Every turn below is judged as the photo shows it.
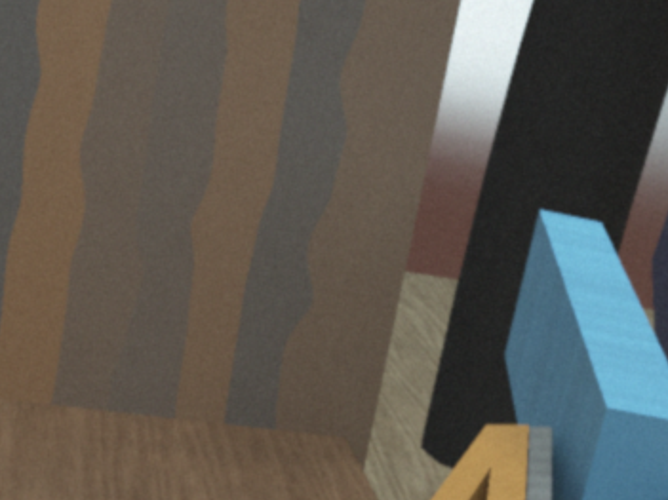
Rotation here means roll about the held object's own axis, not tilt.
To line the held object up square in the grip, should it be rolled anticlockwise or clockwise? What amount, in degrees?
anticlockwise, 13°
